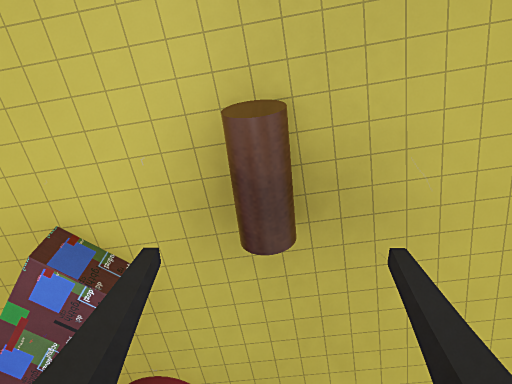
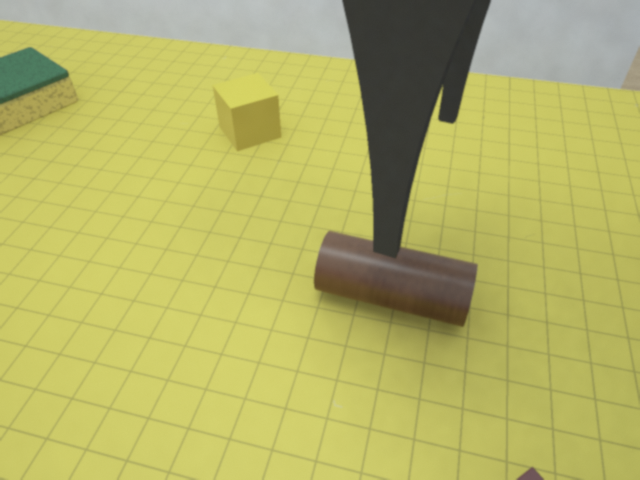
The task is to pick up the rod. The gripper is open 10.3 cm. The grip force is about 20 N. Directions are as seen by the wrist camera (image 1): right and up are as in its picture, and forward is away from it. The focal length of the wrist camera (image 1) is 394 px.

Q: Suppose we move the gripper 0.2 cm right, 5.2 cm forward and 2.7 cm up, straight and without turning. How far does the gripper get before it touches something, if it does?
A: All the way

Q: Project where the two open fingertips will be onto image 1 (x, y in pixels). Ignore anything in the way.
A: (185, 195) and (361, 194)

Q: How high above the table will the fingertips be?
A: 3.1 cm

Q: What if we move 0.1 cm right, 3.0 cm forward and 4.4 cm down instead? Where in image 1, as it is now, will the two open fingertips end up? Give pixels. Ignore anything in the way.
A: (175, 327) and (370, 330)

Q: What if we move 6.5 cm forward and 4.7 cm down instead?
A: (185, 313) and (352, 314)
